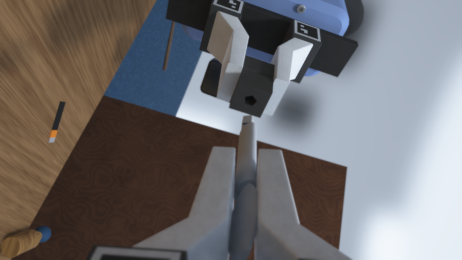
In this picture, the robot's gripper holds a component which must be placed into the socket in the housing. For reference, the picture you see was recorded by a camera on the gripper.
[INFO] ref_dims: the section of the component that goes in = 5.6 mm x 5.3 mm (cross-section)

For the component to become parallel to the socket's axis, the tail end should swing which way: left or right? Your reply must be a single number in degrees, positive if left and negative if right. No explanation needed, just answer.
3
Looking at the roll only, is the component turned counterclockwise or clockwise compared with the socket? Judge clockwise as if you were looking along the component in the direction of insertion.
clockwise
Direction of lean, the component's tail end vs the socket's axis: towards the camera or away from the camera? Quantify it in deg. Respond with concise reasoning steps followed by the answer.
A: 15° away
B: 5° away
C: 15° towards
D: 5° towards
Tip at (248, 120)
50 mm back along its center line: (244, 204)
If it were straight, that would be at (231, 232)
The difference has a component of 24.0 px towards the camera
At about 1.83 px/mm, that's 24.0 / 1.83 = 13.1 mm
Its tail end leans asin(13.1 / 50) = 15° that way, so its tip points away from the camera
Answer: C
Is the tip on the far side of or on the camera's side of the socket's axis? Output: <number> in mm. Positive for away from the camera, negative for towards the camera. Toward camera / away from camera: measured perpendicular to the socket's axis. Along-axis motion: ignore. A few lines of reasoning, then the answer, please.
Tip at (248, 120), socket at (249, 100)
Gap along the axis ≈ 16.7 mm
Pushed straight in, it lands at (252, 95)
Its miss has a component of 5.8 px towards the camera
Scale that way ≈ 1.76 px/mm
Offset = 5.8 / 1.76 = 3.3 mm
Answer: -3.3
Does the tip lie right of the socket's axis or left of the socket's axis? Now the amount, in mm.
right, 0.6 mm
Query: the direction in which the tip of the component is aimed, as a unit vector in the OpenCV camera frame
[0.07, -0.49, 0.87]
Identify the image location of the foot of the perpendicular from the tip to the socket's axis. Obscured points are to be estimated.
(246, 125)
